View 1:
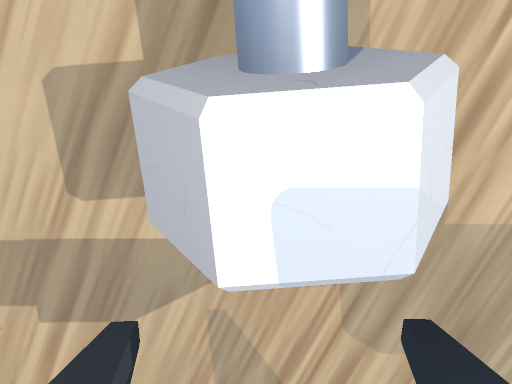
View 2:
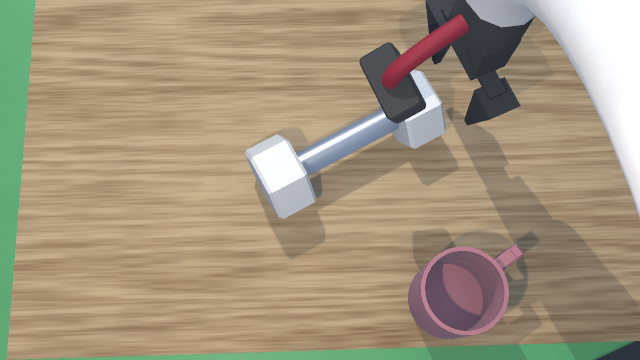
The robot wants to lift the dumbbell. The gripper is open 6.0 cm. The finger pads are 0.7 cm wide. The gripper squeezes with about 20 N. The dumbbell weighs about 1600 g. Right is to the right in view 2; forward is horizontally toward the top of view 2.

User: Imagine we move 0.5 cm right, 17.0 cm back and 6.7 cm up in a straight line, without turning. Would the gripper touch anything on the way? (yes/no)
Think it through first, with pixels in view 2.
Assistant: Path of the gripper's tip: (452, 91) to (485, 265)
Height above the table: 5.0 cm to 11.7 cm
Nothing is in the way.
Answer: no
